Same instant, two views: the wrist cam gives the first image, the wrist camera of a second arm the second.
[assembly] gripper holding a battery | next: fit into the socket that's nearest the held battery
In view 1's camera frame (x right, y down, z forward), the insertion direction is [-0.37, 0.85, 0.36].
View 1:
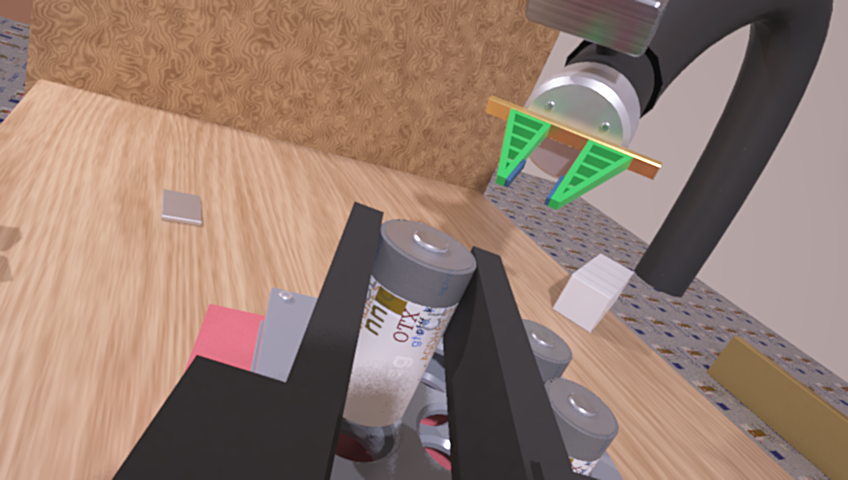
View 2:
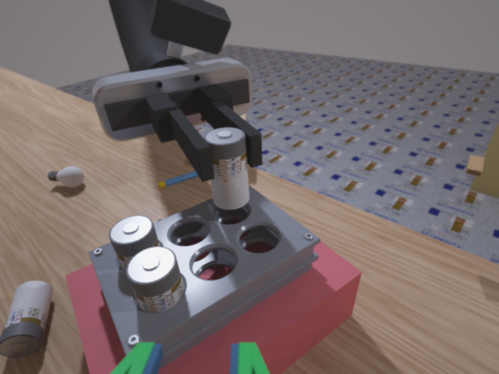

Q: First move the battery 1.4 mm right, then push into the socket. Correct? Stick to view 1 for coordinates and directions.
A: Yes. It's already straight, so go ahead.
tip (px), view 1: [363, 392]
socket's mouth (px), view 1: [356, 420]
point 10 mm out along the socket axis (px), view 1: [367, 395]
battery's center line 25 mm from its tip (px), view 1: [394, 322]
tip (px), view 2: [231, 198]
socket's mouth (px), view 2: [230, 211]
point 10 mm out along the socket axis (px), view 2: [229, 200]
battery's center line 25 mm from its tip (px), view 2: [228, 169]
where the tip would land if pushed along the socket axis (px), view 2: [232, 210]
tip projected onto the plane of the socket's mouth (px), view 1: [351, 419]

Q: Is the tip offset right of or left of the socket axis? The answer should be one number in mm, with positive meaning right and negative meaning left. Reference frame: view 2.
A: 1.4

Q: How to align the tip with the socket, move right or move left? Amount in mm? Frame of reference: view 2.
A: 1.4 mm left
